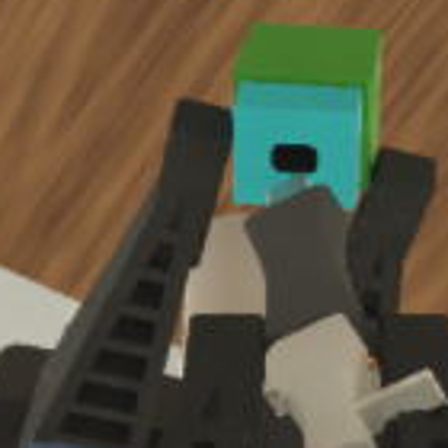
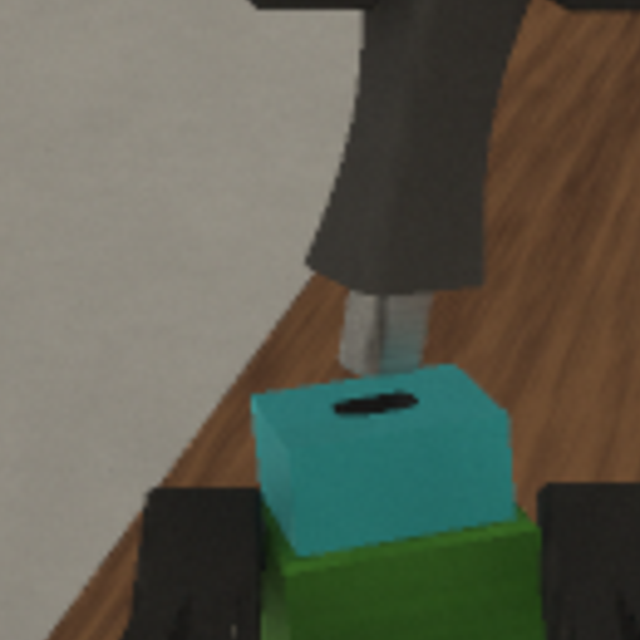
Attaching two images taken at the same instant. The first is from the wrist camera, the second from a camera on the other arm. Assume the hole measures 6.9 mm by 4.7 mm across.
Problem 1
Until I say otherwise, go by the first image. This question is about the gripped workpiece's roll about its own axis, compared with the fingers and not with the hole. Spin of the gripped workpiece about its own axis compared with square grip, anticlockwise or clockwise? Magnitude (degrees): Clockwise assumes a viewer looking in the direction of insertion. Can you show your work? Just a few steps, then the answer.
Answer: Across its tip, its midline runs from (269, 202) to (310, 182)
Square in the fingers, that would run from (266, 193) to (313, 191)
So it's rolled about 27° anticlockwise
Answer: 27° anticlockwise
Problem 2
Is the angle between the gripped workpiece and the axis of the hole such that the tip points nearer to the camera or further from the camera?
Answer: nearer
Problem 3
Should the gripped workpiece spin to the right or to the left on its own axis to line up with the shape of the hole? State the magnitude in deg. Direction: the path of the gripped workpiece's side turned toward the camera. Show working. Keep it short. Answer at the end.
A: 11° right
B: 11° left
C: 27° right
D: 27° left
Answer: Across its tip, its midline runs from (269, 202) to (310, 182)
Matched to the hole, that would run from (266, 193) to (313, 191)
So it's rolled about 27° to the left
Answer: C
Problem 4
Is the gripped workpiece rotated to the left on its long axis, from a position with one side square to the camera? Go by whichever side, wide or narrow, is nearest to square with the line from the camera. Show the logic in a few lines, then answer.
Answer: Across its tip, its midline runs from (269, 202) to (310, 182)
Square to the camera, that would run from (266, 197) to (312, 187)
So it's rolled about 18° to the left
Answer: yes
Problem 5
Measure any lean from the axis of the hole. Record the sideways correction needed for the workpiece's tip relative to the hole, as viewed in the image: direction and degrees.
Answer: Right, 14°
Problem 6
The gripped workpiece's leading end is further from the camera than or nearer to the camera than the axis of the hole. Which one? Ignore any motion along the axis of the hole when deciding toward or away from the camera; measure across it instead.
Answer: further
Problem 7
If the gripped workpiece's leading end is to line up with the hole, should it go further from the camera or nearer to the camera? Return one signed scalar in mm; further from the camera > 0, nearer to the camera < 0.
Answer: -3.2
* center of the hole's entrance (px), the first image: (294, 158)
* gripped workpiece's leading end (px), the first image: (289, 192)
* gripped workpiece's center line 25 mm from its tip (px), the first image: (311, 302)
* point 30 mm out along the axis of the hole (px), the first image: (264, 267)
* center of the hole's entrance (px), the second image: (375, 404)
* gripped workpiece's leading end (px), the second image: (379, 365)
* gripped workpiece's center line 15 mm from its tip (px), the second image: (412, 180)
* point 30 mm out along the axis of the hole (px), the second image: (341, 29)
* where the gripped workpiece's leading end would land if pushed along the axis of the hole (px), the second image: (383, 416)
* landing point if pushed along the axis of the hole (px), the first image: (293, 179)
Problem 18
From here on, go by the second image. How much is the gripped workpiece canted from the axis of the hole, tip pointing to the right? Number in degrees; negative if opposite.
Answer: -14
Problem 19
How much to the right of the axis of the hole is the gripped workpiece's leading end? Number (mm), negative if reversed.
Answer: 0.6
